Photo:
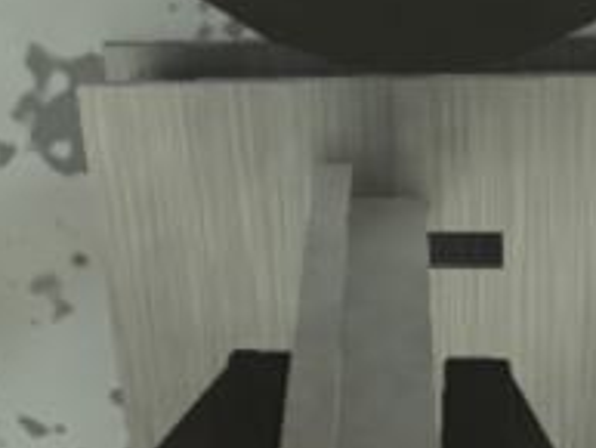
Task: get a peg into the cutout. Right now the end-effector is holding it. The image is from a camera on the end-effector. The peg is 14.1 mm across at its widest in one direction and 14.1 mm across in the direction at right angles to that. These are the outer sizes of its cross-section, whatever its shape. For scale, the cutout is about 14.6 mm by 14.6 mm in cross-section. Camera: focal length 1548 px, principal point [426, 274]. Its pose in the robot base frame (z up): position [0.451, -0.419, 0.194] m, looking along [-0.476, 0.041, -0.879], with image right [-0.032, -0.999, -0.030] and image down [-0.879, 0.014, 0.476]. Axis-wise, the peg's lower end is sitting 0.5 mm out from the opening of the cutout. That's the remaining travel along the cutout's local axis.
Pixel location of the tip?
[370, 215]

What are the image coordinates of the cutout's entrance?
[446, 250]

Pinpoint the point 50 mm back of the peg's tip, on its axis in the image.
[363, 427]

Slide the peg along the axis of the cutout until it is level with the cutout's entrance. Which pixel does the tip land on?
[370, 213]

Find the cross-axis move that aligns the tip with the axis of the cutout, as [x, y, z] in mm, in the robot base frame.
[-5.5, -9.5, 0.0]

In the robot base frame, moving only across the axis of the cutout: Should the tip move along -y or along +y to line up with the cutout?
-y

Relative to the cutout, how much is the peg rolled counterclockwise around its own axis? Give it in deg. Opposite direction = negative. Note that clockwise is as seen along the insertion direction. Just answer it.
-3.0

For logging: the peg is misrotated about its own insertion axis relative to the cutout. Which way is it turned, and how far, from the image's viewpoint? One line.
clockwise 3.0 degrees

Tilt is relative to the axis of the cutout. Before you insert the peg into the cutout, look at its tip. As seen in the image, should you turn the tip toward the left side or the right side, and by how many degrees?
The right side, 2.6 degrees

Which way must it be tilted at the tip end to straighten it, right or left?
right

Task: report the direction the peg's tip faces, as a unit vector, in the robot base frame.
[-0.03, 0.05, -1.00]

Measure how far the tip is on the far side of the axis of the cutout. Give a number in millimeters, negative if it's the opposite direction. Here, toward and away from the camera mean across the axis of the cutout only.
-4.3

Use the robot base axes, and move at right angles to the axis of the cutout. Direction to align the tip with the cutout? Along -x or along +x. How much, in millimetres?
-x, 5.5 mm

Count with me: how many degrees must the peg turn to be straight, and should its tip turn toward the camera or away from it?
1.8 degrees, toward the camera.

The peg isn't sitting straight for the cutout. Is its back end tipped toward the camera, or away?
Toward
